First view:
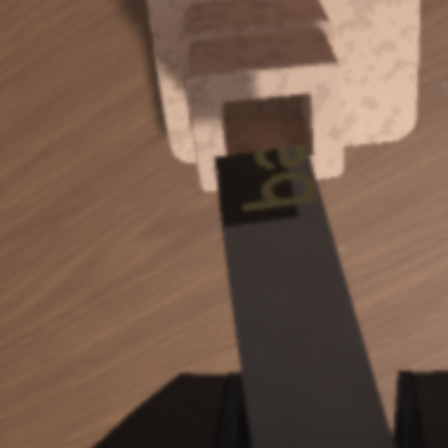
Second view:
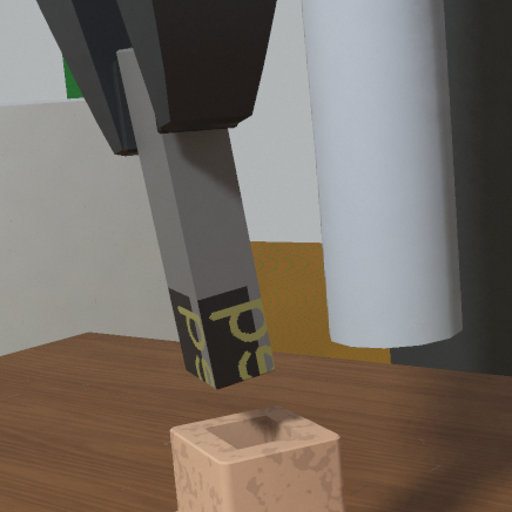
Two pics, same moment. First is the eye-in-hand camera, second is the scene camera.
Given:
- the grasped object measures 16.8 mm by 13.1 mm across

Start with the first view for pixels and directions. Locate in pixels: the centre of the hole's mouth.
(267, 129)

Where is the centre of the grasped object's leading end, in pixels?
(262, 177)

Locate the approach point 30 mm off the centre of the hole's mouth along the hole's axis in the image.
(283, 217)

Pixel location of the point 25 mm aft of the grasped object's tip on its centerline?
(282, 277)

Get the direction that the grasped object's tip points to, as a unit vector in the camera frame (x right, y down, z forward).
[-0.22, -0.67, 0.71]

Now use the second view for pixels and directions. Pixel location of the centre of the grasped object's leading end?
(230, 371)

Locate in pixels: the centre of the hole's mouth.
(252, 431)

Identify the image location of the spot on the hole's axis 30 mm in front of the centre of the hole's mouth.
(239, 288)

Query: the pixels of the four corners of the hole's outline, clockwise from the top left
(203, 428), (265, 415), (303, 434), (238, 449)

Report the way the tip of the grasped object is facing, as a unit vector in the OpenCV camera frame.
[0.18, 0.95, 0.27]

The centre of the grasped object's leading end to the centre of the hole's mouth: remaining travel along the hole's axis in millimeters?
13 mm

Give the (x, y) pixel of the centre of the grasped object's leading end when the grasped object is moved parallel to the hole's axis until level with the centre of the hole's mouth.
(235, 431)

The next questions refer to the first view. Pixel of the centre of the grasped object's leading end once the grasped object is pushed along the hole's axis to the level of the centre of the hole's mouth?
(257, 143)

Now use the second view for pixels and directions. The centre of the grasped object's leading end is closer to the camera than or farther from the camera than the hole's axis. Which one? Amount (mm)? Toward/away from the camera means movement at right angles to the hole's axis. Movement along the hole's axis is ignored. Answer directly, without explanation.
1 mm farther

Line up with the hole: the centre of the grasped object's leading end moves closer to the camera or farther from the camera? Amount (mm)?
1 mm closer

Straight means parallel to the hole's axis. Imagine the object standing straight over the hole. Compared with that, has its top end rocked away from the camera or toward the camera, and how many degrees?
Toward the camera, 5 degrees.

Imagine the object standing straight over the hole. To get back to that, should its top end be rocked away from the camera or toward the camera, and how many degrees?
Away from the camera, 5 degrees.

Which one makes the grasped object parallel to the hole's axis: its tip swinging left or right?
left

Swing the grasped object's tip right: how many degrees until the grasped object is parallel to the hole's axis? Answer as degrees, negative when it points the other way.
-6
